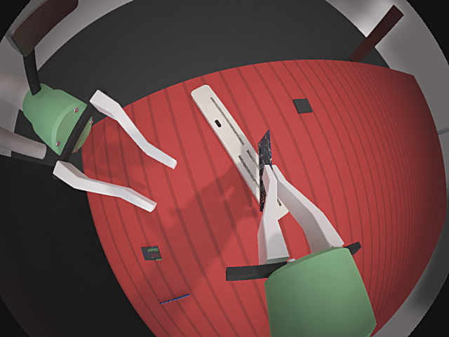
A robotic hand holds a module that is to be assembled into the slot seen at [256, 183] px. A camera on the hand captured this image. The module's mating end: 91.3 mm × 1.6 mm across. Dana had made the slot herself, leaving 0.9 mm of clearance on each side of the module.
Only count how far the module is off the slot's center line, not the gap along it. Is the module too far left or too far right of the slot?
right

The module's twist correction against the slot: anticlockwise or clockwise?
The twist correction is anticlockwise.

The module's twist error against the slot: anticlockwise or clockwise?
The twist error is clockwise.

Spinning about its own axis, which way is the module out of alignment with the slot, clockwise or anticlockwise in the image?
It's out clockwise.

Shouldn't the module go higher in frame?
No

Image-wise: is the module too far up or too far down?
Too far up
